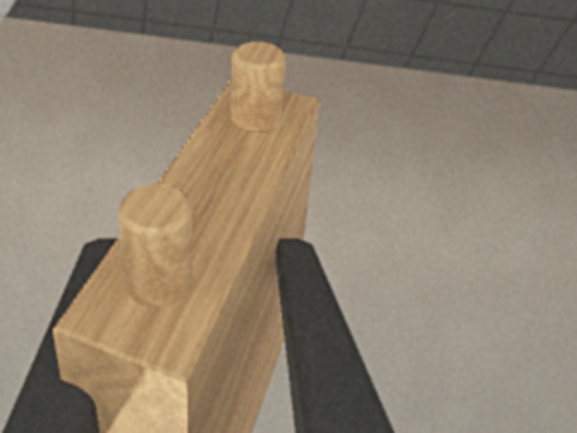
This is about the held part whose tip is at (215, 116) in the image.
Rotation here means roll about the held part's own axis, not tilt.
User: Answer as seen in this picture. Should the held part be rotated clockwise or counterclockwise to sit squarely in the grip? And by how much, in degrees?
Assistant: counterclockwise, 23 deg

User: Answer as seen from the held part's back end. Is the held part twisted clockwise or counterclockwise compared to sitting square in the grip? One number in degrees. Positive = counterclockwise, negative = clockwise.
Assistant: +23

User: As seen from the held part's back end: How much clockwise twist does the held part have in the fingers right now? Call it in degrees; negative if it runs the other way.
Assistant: -23

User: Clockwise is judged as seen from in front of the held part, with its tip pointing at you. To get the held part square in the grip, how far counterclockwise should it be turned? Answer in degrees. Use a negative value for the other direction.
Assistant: +23
